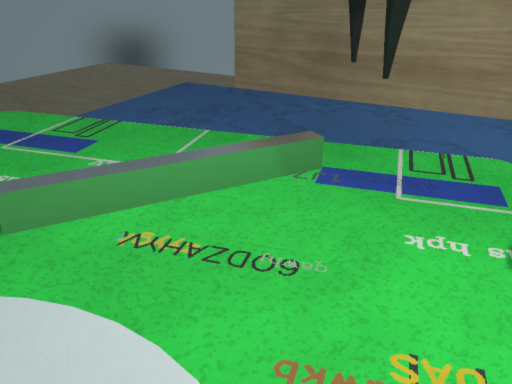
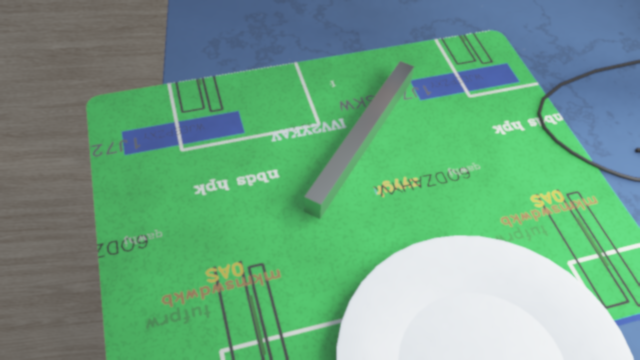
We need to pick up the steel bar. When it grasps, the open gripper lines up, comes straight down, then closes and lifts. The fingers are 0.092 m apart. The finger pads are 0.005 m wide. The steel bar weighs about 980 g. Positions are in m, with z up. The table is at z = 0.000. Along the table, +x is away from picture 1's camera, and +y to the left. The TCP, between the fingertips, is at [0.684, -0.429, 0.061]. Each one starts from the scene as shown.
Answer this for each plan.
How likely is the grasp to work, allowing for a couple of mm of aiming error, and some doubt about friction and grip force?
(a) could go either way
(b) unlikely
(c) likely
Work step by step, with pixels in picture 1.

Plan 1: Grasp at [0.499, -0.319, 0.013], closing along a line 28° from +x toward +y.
Open fingertips: [233, 164] and [298, 213]
Their height above the table: 0.013 m
Way in: a finger hits the steel bar at [231, 147].
Answer: b

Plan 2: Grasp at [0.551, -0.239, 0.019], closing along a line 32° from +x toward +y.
Open fingertips: [140, 136] and [183, 170]
Their height above the table: 0.019 m
Way in: a finger hits the steel bar at [186, 159].
Answer: b
